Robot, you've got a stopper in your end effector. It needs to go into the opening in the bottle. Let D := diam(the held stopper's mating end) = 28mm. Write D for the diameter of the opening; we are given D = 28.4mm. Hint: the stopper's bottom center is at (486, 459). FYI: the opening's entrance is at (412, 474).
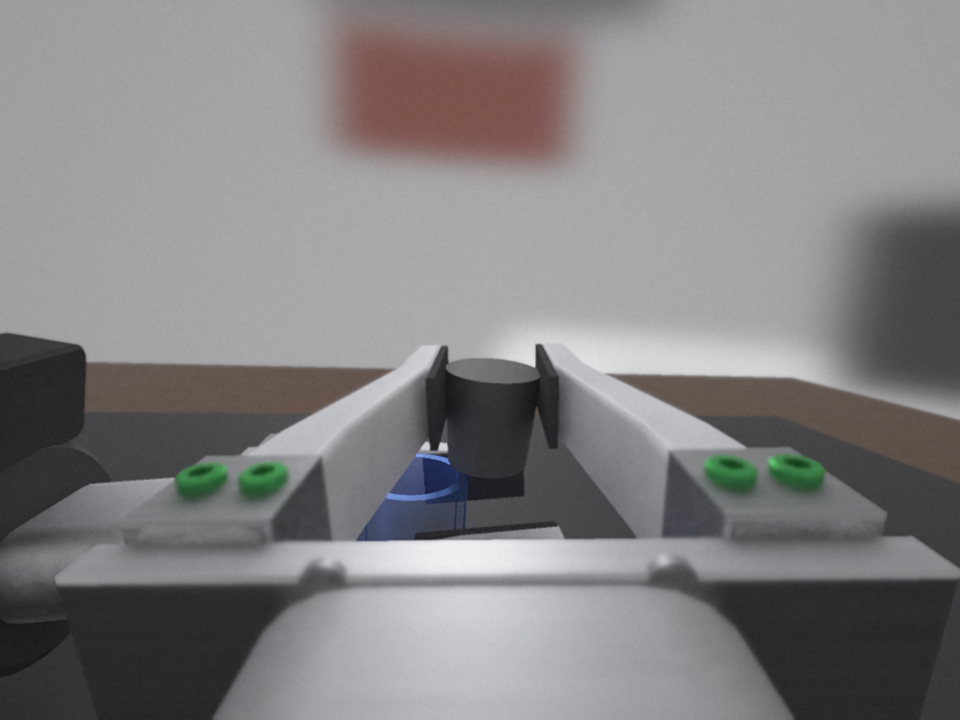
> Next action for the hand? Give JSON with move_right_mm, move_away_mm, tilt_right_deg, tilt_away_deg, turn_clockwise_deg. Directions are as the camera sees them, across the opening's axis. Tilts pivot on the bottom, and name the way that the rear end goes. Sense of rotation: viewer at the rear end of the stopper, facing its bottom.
{"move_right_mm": -23.4, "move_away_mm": -5.8, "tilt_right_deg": -1, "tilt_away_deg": 4, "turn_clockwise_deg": 0}
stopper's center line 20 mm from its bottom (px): (491, 400)
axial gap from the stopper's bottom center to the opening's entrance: 3 mm
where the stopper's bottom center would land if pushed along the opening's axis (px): (486, 468)
